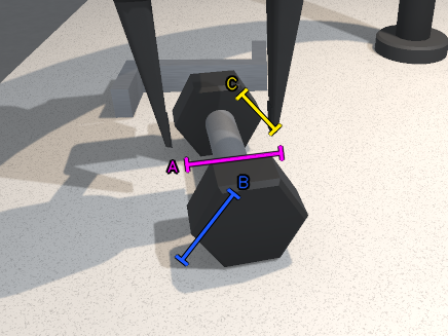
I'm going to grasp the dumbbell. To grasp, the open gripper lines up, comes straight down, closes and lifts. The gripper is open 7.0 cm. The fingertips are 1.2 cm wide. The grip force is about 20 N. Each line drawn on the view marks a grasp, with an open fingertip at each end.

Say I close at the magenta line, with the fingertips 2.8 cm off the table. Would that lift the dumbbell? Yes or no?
Yes
